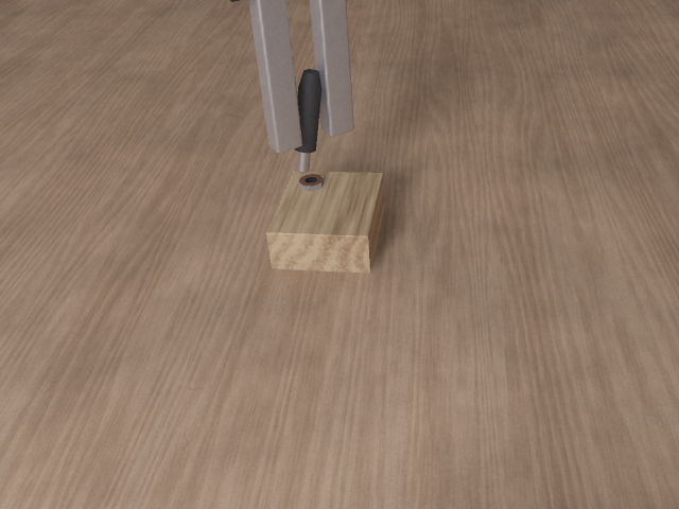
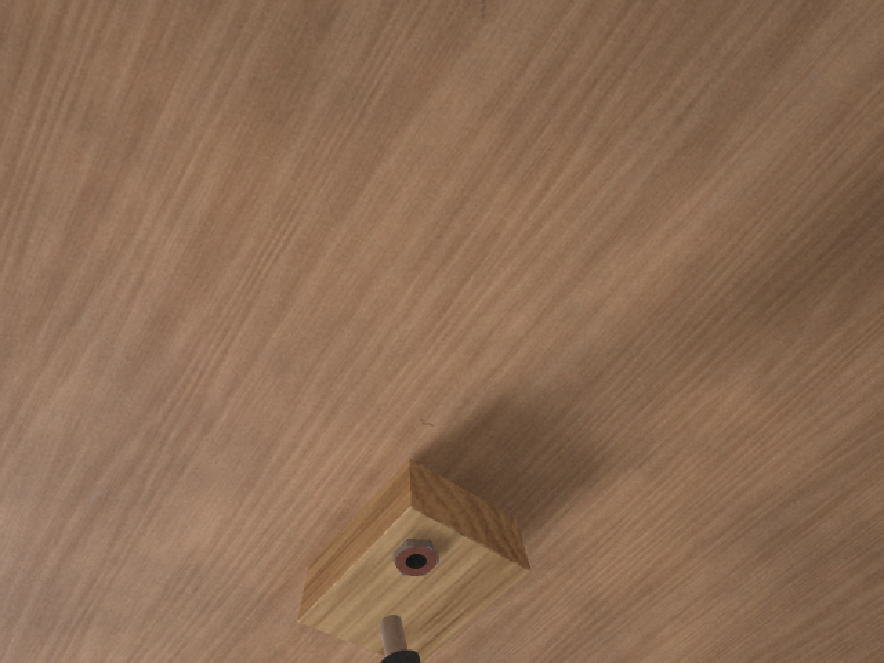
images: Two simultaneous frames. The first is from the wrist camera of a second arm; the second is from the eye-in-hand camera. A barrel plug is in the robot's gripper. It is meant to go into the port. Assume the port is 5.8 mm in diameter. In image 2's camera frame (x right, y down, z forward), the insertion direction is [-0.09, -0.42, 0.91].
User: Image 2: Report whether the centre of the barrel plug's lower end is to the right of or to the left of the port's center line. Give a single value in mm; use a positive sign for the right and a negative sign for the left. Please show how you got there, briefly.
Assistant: Tip at [390, 619], port at [416, 561]
Gap along the axis ≈ 10.4 mm
Pushed straight in, it lands at [390, 582]
Its miss has a component of 25.6 px to the left
Scale that way ≈ 3.68 px/mm
Offset = 25.6 / 3.68 = 7.0 mm
Answer: -7.0
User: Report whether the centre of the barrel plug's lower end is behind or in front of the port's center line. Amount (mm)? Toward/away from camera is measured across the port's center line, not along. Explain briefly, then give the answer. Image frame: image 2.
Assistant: Image 2: tip at [390, 619], port at [416, 561]
Image 1: tip at [302, 171], port at [311, 180]
Let g be the gap along the axis, d the offset away from image 2's camera, and s the offset to the right in image 2
s ≈ -7.0 mm
In image 2 it looks 12.9 mm out along the axis: 0.78 g + 0.63 d + 0.02 s = 12.9
In image 1 it looks 4.2 mm out along the axis: 0.87 g - 0.45 d + 0.2 s = 4.2
Solving: g = 10.5 mm, d = 7.8 mm
Answer: Behind, 7.8 mm
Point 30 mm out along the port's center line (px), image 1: [305, 121]
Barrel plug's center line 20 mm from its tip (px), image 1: [306, 129]
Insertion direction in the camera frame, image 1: [0.07, 0.81, 0.58]
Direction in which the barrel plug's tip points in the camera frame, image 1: [-0.10, 0.86, 0.50]
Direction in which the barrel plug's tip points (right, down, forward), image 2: [-0.28, -0.40, 0.87]
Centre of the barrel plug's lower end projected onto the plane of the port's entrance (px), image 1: [305, 191]
